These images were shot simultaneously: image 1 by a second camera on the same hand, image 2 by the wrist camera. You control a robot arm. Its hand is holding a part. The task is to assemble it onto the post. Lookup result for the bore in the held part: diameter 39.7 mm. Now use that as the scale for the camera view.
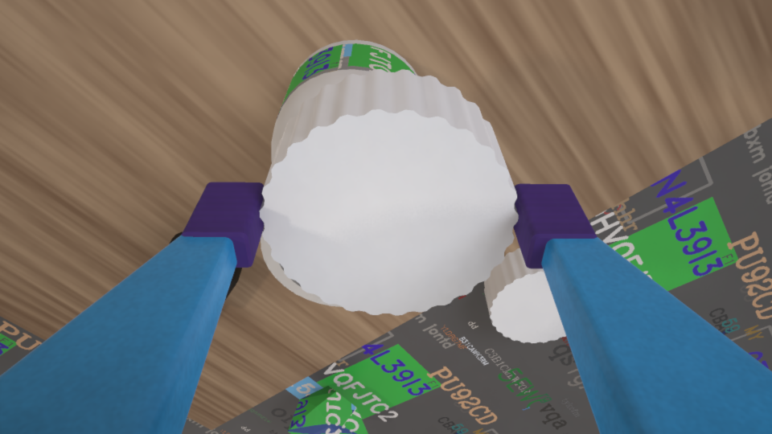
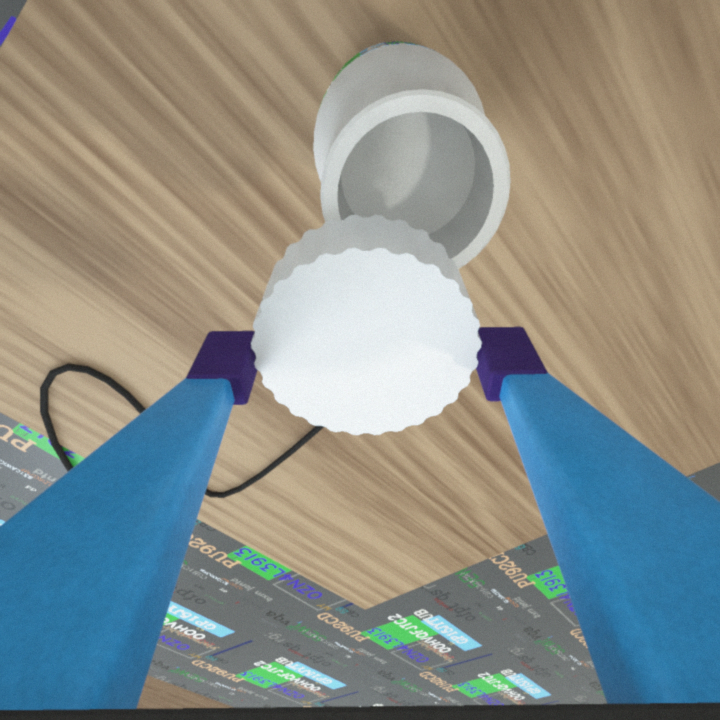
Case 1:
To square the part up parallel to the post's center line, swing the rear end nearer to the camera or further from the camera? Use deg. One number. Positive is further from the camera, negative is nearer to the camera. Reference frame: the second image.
0
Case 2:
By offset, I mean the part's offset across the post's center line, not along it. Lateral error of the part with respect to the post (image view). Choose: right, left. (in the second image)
Left
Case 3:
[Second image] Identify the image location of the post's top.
[415, 199]
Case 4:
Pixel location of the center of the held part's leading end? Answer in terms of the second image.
[365, 312]
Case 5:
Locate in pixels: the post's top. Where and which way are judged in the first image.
[342, 251]
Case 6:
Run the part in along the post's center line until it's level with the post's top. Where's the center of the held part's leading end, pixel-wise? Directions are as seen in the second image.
[365, 302]
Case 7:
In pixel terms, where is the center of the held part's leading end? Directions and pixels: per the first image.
[388, 177]
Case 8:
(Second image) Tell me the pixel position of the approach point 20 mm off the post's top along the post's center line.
[426, 235]
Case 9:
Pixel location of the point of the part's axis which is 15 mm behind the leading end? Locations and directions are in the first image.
[389, 222]
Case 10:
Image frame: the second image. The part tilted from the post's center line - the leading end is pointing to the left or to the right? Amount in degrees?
0 deg
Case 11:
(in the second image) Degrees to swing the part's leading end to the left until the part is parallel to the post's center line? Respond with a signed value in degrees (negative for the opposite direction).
0
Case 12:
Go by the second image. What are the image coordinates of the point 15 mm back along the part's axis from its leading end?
[366, 350]
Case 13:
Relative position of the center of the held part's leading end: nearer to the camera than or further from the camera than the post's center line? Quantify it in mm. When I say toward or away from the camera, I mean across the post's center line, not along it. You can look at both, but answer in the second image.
further, 22.3 mm
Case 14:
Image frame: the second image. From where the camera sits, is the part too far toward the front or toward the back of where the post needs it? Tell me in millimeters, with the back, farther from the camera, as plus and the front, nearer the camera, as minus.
+22.3 mm
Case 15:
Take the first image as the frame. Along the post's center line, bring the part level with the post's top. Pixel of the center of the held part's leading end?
[388, 165]
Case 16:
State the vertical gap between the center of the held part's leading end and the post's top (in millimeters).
4.6 mm
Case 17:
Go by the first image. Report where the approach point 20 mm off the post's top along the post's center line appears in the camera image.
[336, 315]
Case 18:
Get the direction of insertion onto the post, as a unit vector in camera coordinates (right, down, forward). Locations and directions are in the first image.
[0.00, -0.59, 0.81]
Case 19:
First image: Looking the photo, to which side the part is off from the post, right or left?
Right
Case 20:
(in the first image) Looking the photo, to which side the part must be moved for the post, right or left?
Left
